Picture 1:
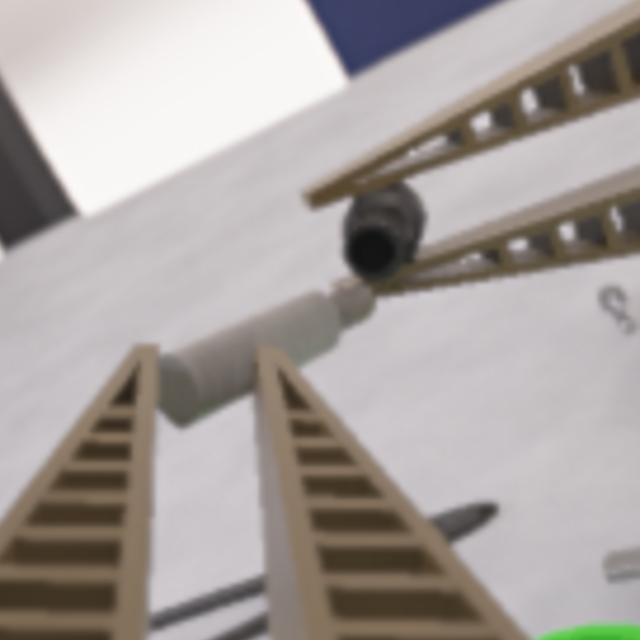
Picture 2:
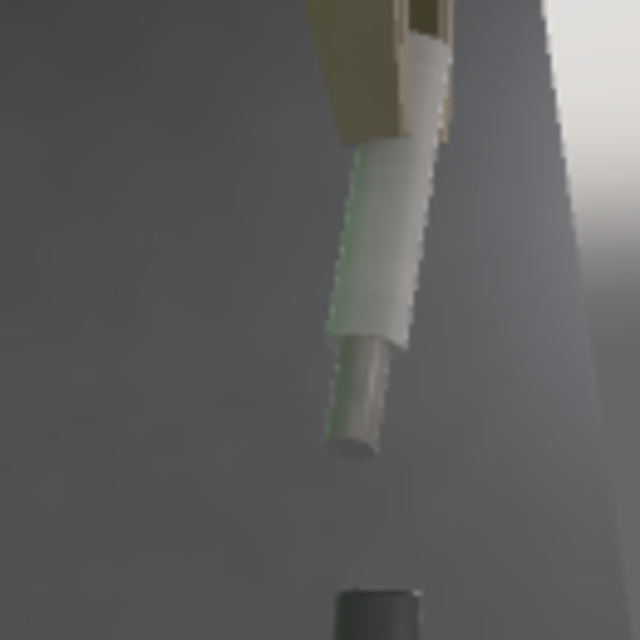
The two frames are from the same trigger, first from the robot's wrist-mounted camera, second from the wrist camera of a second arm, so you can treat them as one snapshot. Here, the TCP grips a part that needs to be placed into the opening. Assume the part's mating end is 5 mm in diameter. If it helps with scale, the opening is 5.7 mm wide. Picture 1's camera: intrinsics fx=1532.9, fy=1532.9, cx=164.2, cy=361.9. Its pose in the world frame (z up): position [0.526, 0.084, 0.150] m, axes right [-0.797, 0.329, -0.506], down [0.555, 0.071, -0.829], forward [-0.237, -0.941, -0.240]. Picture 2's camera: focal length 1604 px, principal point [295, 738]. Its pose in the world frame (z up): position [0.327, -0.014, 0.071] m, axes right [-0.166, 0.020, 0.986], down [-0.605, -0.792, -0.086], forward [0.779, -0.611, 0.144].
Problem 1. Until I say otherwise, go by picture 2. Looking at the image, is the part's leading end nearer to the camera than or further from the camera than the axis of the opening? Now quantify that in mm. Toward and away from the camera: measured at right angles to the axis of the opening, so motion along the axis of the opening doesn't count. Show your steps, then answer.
Picture 2: tip at [349, 448], opening at [378, 591]
Picture 1: tip at [358, 302], opening at [372, 251]
Let g be the gap along the axis, d the offset away from picture 2's camera, and s the offset to the right in picture 2
s ≈ -3.1 mm
In picture 2 it looks 13.2 mm out along the axis: 1.0 g - 0.03 d = 13.2
In picture 1 it looks 0.8 mm across the axis (right is positive): -0.77 d - 0.64 s = 0.8
Solving: g = 13.2 mm, d = 1.5 mm
So: Further, 1.5 mm

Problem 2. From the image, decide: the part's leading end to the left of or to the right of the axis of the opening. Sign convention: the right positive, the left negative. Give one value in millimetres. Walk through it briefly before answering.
Tip at [349, 448], opening at [378, 591]
Gap along the axis ≈ 13.2 mm
Pushed straight in, it lands at [345, 590]
Its miss has a component of 33.3 px to the left
Scale that way ≈ 10.7 px/mm
Offset = 33.3 / 10.7 = 3.1 mm
So: -3.1

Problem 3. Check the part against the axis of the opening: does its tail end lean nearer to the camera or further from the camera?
Further

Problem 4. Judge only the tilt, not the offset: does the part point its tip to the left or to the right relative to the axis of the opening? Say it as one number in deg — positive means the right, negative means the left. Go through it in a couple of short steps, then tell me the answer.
Tip at [349, 448]
30 mm back along its center line: [393, 167]
If it were straight, that would be at [358, 121]
The difference has a component of 36.6 px to the right
At about 10.52 px/mm, that's 36.6 / 10.52 = 3.5 mm
Its tail end leans asin(3.5 / 30) = 7° that way, so its tip points to the left
So: -7

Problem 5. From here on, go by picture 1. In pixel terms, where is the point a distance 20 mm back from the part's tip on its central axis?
[283, 339]

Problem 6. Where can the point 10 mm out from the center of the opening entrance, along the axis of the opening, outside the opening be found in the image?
[365, 269]

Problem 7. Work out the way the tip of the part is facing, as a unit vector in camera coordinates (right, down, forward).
[0.52, -0.23, 0.82]

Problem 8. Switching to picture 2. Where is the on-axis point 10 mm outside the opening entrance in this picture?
[381, 482]

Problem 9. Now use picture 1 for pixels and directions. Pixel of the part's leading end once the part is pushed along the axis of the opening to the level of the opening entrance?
[368, 277]
